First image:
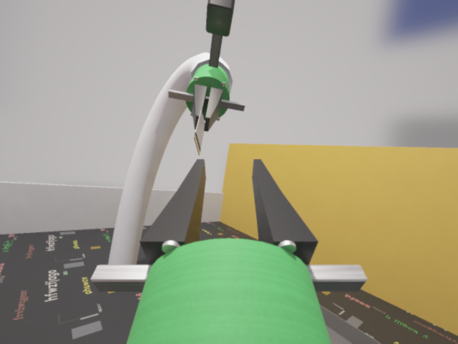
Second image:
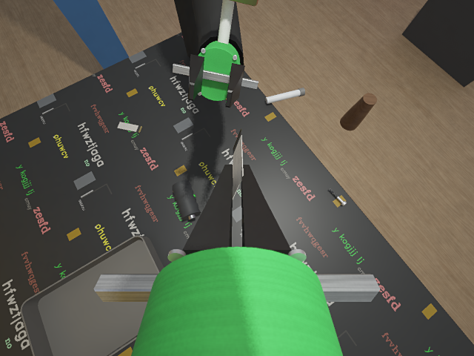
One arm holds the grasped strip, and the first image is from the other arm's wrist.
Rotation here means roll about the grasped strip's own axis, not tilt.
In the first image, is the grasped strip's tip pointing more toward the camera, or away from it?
toward
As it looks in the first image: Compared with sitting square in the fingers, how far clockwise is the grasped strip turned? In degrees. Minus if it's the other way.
-20
